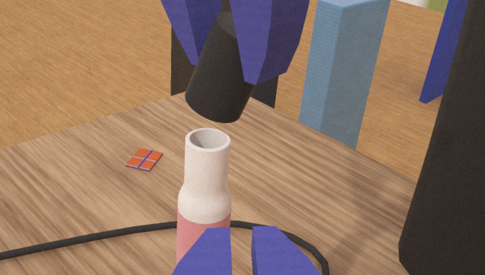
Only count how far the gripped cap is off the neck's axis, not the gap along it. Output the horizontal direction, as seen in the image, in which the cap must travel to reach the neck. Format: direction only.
left

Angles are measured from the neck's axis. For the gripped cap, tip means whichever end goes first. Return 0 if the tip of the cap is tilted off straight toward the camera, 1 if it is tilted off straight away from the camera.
1

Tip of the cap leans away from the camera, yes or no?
Yes

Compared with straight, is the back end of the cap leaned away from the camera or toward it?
Toward the camera

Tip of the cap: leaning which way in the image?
Left
